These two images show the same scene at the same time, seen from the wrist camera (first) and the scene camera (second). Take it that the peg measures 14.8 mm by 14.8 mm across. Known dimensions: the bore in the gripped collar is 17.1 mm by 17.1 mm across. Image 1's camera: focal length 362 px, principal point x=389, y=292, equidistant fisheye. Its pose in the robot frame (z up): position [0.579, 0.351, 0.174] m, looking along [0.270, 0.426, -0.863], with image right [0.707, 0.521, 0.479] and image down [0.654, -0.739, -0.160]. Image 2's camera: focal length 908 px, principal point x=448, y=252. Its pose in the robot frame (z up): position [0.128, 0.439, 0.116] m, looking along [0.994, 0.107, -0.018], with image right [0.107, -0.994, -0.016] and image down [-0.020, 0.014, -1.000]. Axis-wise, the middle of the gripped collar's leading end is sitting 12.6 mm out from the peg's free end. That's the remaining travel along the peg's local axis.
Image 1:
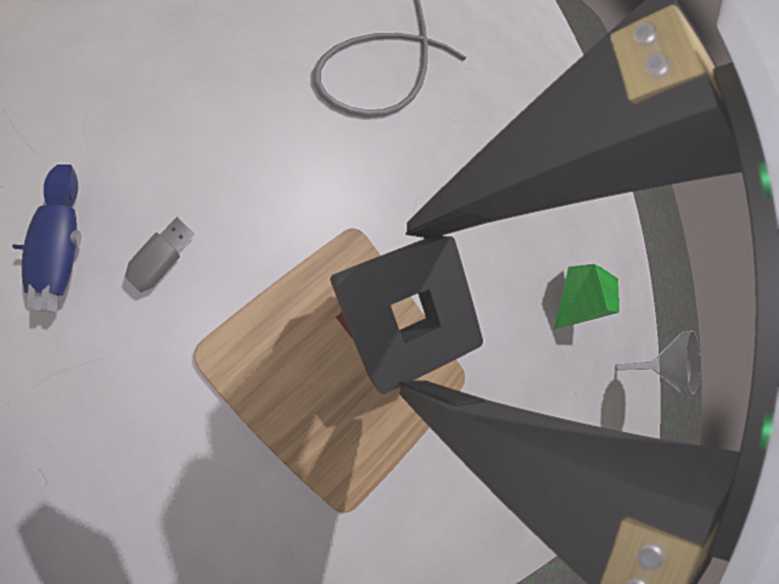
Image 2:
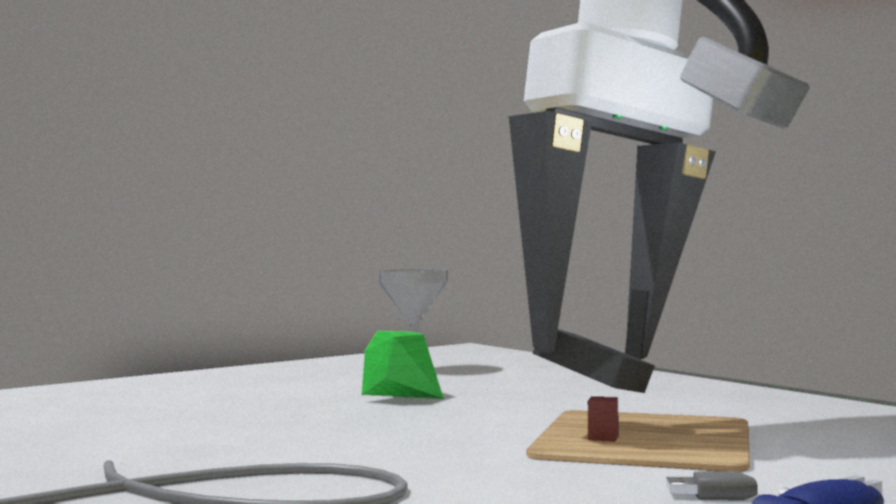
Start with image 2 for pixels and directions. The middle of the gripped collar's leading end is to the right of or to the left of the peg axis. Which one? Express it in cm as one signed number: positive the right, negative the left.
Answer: -0.73
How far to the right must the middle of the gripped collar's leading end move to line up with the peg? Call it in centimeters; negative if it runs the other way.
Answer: +0.73
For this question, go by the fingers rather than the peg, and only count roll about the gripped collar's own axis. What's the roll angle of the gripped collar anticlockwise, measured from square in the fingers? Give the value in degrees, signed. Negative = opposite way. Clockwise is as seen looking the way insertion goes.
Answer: +26
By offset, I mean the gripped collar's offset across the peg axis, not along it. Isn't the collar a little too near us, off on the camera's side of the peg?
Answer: No
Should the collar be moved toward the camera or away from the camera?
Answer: toward the camera
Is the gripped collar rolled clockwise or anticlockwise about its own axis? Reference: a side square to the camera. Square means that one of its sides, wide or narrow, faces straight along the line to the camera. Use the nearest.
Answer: Clockwise
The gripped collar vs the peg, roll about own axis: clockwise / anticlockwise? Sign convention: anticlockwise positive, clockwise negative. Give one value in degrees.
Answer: -14
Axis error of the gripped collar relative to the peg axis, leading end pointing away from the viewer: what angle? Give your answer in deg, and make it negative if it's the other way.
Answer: -5
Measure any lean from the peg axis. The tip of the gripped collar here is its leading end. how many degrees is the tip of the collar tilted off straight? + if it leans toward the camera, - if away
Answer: +5°
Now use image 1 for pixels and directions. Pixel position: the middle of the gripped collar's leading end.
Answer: x=402, y=308
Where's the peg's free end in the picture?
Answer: x=372, y=315
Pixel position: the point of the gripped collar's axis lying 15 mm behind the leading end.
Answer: x=415, y=315
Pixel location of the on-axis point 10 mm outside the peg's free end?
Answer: x=382, y=313
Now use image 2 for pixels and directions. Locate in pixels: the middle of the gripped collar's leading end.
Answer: x=589, y=373
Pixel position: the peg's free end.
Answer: x=603, y=398
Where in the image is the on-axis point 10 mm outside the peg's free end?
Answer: x=602, y=380
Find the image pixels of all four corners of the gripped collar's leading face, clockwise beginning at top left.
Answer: x=530, y=353, x=567, y=361, x=646, y=394, x=614, y=388
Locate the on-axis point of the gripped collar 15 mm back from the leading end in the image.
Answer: x=598, y=348
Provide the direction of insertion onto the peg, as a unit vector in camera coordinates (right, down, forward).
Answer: [0.02, 1.00, 0.02]
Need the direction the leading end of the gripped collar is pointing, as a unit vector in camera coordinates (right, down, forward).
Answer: [-0.35, 0.94, 0.00]
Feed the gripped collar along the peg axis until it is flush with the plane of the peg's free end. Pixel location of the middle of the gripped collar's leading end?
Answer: x=589, y=396
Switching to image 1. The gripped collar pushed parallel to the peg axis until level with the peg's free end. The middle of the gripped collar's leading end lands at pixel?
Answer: x=389, y=311
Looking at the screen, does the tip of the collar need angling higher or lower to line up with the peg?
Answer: Lower
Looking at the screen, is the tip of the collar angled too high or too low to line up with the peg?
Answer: Too high
